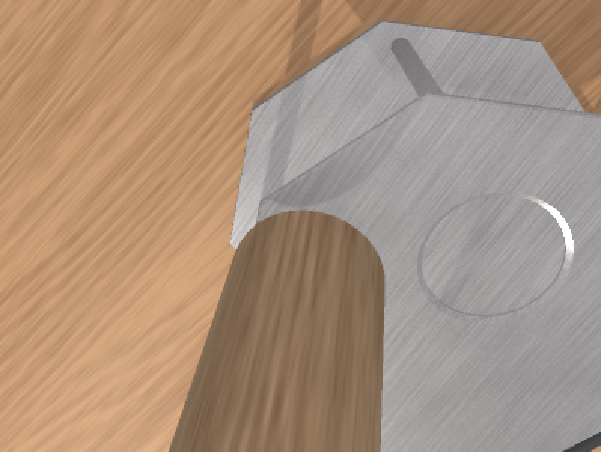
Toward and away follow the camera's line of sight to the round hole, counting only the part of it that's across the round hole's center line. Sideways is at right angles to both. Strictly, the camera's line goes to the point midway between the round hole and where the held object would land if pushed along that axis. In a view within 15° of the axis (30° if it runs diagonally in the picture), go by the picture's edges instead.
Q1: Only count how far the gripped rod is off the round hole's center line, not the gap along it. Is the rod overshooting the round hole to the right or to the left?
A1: left
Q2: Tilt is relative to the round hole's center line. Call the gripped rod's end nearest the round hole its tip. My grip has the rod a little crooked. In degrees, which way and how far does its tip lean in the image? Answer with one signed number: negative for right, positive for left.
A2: -11°
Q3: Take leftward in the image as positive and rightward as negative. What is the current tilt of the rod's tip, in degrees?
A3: -11°
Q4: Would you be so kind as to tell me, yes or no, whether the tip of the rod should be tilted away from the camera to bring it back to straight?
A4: No
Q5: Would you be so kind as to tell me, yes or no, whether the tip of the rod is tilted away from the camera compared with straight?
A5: Yes
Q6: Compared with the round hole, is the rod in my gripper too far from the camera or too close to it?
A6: It's too close to the camera.
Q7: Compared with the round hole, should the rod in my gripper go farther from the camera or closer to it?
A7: It should go farther from the camera.
